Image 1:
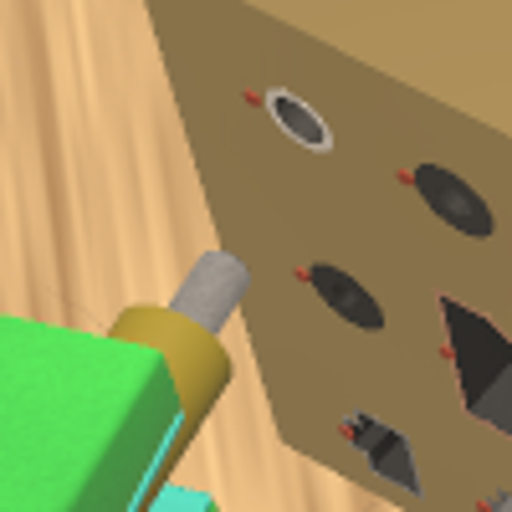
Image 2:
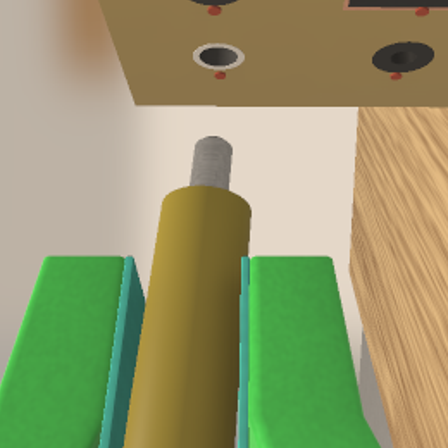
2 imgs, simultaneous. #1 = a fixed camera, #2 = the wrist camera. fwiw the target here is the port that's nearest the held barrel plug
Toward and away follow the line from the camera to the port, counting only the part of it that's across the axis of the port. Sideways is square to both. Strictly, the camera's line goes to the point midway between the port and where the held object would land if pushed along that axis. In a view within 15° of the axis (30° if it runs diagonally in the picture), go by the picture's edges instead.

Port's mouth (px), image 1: (299, 120)
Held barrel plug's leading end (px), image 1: (229, 264)
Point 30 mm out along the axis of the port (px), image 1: (100, 326)
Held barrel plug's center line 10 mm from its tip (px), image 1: (180, 339)
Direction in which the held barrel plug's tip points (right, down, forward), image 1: [0.31, -0.70, 0.64]
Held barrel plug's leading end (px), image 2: (214, 143)
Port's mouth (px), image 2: (218, 56)
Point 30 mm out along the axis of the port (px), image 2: (214, 236)
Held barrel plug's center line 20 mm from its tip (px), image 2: (199, 270)
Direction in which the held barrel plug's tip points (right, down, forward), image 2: [0.06, -0.81, 0.59]
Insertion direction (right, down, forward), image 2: [0.00, -0.92, 0.39]
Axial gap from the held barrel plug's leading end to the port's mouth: 1.8 cm
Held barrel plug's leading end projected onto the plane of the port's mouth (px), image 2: (217, 38)
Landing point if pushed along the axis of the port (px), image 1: (343, 143)
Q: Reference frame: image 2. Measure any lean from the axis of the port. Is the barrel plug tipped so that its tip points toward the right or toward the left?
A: Its tip points toward the right.
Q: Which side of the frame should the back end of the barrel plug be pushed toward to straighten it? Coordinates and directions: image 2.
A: Right
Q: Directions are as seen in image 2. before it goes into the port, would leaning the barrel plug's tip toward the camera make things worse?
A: no
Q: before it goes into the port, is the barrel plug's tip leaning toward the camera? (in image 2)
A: no
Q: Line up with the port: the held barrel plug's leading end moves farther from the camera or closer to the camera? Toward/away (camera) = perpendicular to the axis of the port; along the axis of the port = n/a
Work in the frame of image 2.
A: Farther
